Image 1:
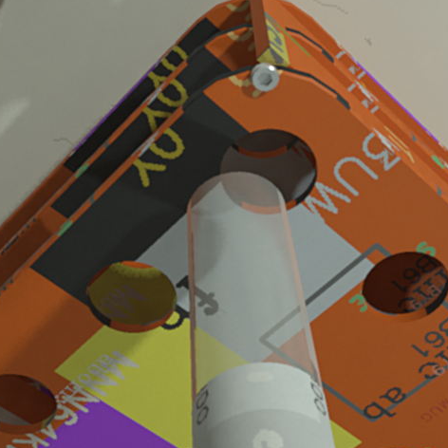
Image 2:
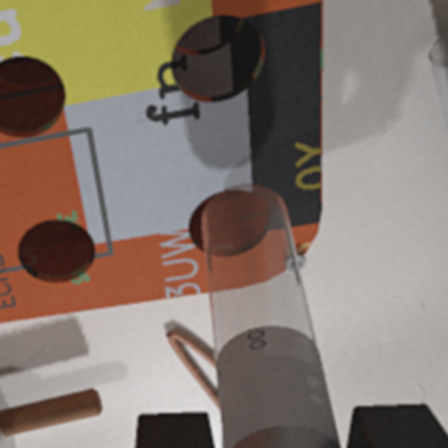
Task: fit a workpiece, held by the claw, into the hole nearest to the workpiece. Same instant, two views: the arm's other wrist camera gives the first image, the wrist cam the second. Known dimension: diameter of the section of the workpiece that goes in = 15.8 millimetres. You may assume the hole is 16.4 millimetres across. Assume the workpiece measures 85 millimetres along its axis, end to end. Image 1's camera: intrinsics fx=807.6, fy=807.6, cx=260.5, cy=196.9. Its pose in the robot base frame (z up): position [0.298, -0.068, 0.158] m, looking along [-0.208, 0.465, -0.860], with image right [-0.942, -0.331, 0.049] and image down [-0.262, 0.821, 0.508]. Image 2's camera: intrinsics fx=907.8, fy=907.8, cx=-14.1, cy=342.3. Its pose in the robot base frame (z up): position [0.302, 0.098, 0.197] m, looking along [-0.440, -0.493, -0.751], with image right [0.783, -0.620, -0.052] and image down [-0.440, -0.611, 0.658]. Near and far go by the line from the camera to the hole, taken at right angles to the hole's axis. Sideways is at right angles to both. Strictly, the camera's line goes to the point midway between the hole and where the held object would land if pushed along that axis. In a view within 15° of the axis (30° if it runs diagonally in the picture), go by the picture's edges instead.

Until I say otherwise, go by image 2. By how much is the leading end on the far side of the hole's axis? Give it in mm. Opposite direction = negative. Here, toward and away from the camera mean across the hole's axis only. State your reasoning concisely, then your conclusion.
Image 2: leading end at (243, 216), hole at (229, 224)
Image 1: leading end at (236, 210), hole at (269, 172)
Let g be the gap along the axis, d the offset away from image 2's camera, and s the offset to the right in image 2
s ≈ 3.0 mm
In image 2 it looks -0.6 mm out along the axis: 0.58 g + 0.82 d - 0.01 s = -0.6
In image 1 it looks 5.4 mm out along the axis: 0.48 g - 0.66 d - 0.58 s = 5.4
Solving: g = 7.1 mm, d = -5.7 mm
=> -5.7
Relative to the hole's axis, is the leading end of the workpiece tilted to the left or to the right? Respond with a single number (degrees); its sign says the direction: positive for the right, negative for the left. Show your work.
Leading end at (243, 216)
50 mm back along its center line: (273, 400)
If it were straight, that would be at (296, 400)
The difference has a component of 22.6 px to the left
At about 6.92 px/mm, that's 22.6 / 6.92 = 3.3 mm
Its back end leans asin(3.3 / 50) = 4° that way, so its leading end points to the right
=> +4
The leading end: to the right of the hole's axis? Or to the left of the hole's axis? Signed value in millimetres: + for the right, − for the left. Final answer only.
+3.0
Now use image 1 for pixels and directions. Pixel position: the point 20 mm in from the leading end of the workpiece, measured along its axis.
(245, 290)
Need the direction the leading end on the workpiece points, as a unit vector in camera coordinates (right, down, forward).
[-0.09, -0.55, 0.83]
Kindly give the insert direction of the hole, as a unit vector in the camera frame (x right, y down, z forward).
[-0.05, -0.51, 0.86]
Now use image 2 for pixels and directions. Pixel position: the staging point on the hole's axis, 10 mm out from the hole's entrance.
(236, 253)
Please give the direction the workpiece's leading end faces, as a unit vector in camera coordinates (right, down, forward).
[0.12, -0.66, 0.74]
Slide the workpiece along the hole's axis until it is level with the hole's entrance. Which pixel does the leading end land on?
(237, 197)
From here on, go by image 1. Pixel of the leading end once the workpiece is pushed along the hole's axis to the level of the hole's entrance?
(235, 188)
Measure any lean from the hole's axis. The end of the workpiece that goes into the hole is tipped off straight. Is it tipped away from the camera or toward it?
toward
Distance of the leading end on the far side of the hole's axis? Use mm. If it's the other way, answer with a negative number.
+2.5
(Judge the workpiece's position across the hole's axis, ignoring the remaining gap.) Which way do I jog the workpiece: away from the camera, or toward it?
toward
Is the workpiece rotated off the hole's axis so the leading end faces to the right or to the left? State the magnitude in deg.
2° left
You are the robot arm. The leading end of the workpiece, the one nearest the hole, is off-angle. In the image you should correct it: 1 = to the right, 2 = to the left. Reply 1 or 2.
1
